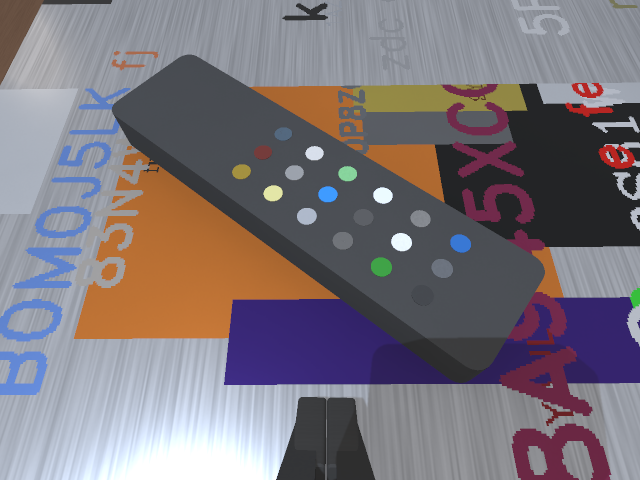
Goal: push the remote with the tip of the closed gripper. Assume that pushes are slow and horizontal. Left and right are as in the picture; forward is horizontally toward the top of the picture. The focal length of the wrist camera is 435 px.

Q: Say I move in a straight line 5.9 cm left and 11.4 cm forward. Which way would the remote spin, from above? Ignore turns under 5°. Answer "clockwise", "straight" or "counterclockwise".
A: clockwise
